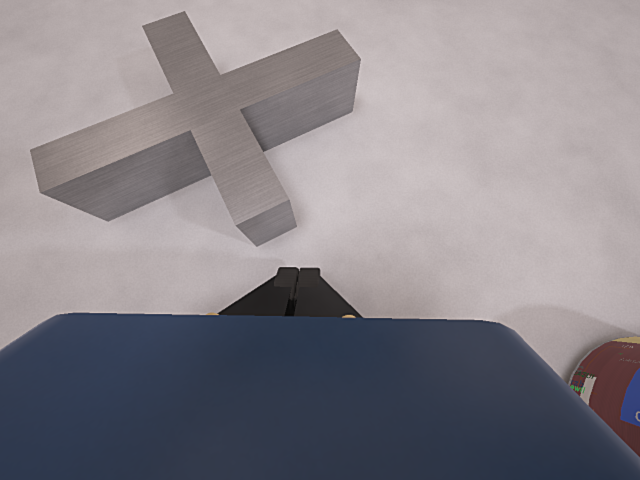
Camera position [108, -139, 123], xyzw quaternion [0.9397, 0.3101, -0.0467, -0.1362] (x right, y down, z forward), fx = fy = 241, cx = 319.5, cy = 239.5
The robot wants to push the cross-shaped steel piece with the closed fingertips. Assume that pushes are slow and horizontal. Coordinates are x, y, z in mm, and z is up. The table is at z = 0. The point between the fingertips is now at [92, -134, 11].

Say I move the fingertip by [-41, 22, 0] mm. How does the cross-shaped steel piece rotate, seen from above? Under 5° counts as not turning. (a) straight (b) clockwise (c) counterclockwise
a

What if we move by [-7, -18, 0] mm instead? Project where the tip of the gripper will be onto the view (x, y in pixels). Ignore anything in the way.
[262, 302]

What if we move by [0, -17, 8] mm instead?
[272, 310]
